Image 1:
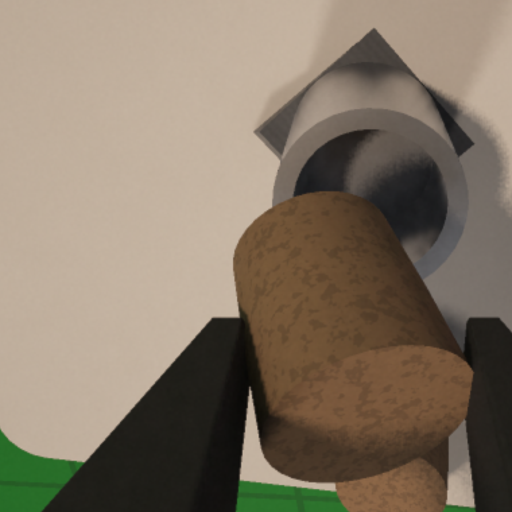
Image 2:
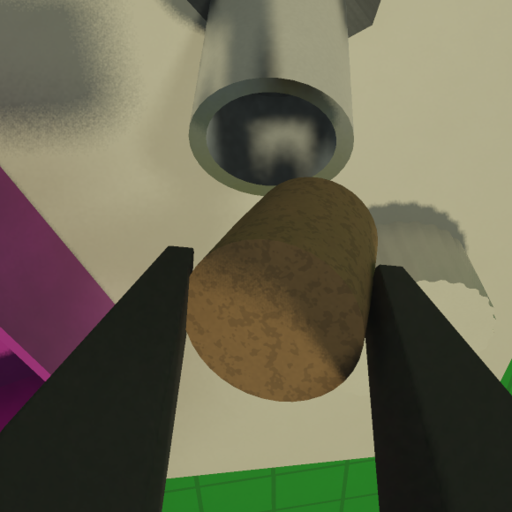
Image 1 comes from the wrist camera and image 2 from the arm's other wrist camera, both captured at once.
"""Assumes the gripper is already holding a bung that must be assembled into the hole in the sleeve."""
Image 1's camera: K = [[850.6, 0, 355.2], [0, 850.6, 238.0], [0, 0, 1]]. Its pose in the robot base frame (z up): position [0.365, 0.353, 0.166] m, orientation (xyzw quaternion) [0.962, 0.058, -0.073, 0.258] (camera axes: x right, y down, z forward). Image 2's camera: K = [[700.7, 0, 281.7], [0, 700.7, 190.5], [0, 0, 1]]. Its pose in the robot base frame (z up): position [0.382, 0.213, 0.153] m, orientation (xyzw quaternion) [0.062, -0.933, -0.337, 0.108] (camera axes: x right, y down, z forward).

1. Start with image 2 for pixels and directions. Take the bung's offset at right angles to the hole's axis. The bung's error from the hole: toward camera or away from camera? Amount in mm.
Away from camera, 1 mm.

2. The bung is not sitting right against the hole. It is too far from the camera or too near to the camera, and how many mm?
Too far from the camera, by 1 mm.

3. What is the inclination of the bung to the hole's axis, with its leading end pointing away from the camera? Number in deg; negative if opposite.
25.3

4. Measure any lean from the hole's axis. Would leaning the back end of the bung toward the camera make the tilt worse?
Yes

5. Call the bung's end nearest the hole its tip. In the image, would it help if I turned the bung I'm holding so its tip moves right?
No

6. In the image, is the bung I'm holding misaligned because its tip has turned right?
Yes

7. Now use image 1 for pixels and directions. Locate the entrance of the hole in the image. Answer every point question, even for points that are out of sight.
(370, 205)

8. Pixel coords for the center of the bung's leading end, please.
(312, 253)

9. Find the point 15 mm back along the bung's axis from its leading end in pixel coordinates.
(342, 336)

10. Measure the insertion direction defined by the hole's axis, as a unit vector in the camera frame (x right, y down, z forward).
[0.00, -0.35, 0.93]

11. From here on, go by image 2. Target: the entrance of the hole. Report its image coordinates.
(271, 142)

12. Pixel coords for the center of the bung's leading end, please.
(313, 236)

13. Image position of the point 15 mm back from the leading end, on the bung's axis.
(292, 279)

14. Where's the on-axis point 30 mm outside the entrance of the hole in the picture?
(264, 271)

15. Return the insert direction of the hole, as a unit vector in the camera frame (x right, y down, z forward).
[0.03, -0.75, 0.67]

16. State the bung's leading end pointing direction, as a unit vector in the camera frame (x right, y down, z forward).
[0.25, -0.37, 0.89]

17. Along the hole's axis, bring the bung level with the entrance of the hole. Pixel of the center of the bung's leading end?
(313, 147)

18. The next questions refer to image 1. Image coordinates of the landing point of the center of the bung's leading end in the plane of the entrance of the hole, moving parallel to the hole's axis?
(319, 203)
